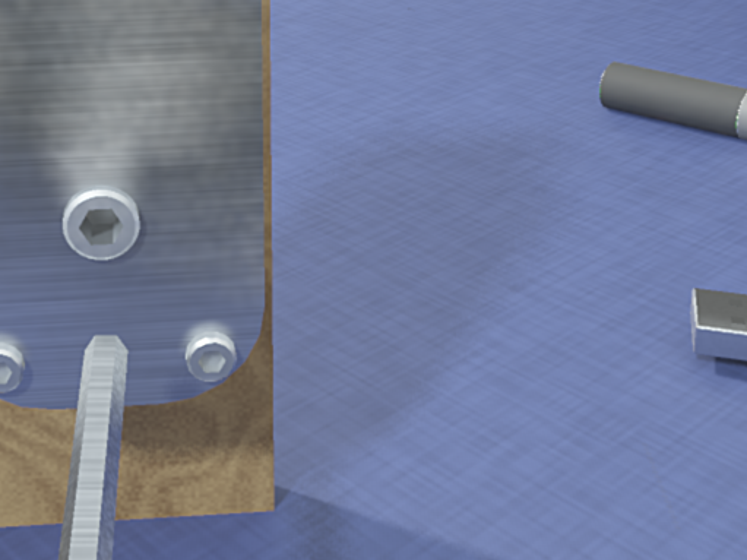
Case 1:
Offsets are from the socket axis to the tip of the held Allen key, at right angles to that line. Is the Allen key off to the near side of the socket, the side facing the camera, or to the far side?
far

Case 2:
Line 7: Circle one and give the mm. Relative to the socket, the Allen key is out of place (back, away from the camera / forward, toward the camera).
Back, away from the camera, 7.6 mm

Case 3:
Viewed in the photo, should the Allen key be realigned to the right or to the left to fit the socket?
Left

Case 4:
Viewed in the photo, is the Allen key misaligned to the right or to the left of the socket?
Right

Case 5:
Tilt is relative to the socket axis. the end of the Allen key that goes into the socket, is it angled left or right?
right

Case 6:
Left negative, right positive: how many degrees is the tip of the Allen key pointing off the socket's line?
3°

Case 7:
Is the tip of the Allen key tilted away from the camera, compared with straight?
No

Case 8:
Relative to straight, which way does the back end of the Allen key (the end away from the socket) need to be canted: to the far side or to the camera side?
Camera side

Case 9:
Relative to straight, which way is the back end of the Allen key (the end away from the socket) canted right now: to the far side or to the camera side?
Far side
